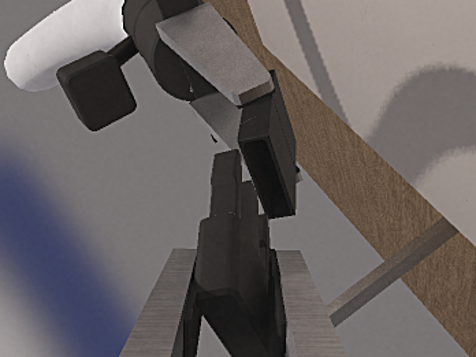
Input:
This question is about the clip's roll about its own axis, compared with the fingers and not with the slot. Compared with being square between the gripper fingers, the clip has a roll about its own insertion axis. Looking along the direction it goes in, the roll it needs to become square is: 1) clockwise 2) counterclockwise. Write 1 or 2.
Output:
1
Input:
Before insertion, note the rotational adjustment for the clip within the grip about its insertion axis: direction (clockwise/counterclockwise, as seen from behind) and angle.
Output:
Clockwise, 19°
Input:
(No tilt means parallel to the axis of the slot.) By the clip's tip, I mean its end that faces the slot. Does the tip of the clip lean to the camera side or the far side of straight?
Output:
It leans to the camera side, by 4°.
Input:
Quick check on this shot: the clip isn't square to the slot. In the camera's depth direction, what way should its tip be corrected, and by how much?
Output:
Away from the camera, 4°
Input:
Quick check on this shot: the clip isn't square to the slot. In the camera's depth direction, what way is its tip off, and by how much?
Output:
Toward the camera, 4°
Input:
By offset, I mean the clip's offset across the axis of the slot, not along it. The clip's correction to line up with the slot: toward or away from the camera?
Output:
Away
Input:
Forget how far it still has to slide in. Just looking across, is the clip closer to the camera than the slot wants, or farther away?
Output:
closer
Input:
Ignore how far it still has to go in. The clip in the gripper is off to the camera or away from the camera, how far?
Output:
To the camera, 20.6 mm.
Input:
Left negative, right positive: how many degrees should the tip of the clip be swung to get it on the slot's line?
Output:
5°
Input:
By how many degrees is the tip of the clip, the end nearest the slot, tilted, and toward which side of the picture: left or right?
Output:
5° to the left
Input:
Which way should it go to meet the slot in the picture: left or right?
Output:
Right
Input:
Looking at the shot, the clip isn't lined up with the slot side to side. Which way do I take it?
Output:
Right
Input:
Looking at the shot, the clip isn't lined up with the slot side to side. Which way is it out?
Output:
Left
